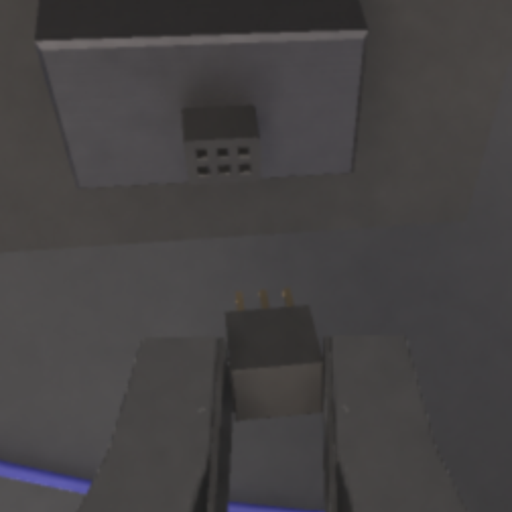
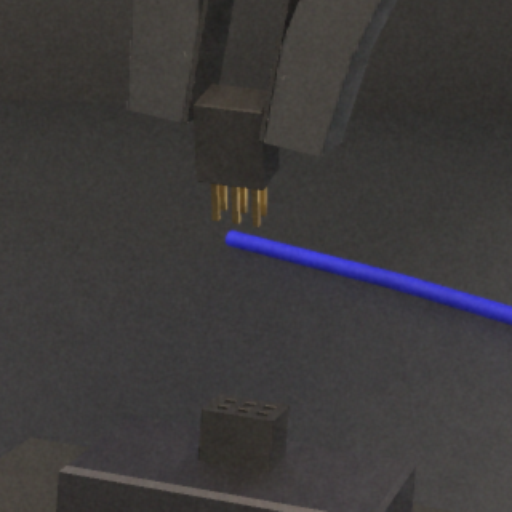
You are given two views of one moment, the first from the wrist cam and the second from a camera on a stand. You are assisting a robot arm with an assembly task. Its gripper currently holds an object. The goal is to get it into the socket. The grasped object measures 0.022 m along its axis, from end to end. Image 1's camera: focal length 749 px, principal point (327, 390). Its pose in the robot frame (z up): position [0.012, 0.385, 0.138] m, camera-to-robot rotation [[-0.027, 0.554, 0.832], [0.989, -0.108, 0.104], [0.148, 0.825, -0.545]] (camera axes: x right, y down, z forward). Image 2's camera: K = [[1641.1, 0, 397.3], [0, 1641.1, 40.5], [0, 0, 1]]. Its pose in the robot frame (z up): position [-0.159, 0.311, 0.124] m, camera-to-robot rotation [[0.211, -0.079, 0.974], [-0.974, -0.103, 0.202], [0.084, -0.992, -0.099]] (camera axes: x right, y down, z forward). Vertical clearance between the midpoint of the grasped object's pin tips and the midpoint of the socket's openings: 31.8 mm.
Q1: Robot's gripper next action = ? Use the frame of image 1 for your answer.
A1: Tilt the object's rear end 19° further from the camera, pivoting on its tip. Move the object 0.4 cm to the left. Then guide it straight in.

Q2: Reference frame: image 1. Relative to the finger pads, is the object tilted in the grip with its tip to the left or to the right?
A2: left
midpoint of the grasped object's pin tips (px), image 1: (263, 303)
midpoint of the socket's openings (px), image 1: (223, 161)
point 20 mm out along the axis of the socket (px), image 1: (232, 246)
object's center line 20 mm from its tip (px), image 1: (277, 384)
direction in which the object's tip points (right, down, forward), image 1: [-0.15, -0.60, 0.78]
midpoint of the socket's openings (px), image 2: (245, 407)
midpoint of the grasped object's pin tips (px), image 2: (240, 217)
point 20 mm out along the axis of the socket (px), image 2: (254, 289)
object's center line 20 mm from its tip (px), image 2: (236, 108)
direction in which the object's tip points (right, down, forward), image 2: [-0.01, 0.91, 0.41]
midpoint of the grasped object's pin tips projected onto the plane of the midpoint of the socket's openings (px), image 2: (225, 403)
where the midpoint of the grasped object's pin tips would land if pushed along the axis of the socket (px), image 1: (244, 161)
